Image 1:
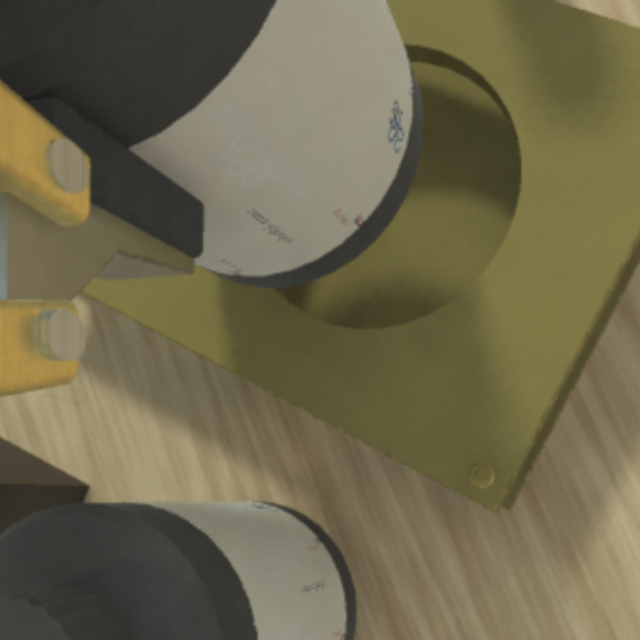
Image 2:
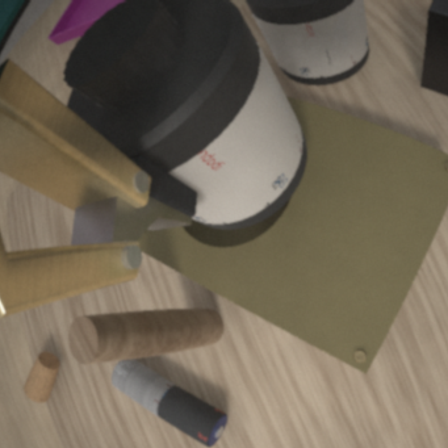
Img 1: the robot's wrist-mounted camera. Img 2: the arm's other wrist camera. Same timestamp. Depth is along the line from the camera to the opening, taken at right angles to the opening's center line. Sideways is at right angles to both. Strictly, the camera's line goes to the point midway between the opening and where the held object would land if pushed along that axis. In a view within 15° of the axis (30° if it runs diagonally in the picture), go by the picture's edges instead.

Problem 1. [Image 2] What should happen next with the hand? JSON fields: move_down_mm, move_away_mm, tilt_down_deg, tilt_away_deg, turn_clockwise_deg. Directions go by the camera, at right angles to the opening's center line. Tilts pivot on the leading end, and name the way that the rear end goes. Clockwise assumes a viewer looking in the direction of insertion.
{"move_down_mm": 8.2, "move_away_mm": 9.3, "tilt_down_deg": 1, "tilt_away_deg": -2, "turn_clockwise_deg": 0}
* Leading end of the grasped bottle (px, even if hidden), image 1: (284, 146)
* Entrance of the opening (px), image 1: (375, 185)
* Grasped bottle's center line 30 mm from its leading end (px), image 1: (195, 48)
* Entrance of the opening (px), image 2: (230, 181)
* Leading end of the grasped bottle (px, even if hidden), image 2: (240, 164)
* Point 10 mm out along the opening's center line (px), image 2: (220, 173)
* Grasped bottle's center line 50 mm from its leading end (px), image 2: (170, 96)
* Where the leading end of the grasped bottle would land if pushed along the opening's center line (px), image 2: (255, 179)
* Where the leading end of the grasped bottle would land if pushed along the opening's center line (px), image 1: (320, 188)

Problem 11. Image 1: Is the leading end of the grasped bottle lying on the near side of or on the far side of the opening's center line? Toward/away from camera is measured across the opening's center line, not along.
Far side

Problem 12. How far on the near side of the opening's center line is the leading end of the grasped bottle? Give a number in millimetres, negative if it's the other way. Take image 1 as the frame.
-7.9

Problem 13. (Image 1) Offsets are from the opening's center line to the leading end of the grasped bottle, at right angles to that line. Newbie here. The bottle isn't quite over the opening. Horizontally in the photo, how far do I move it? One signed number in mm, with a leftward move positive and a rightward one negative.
-9.6 mm

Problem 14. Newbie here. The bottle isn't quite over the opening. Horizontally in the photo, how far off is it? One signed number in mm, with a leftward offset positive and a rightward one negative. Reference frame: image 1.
+9.6 mm
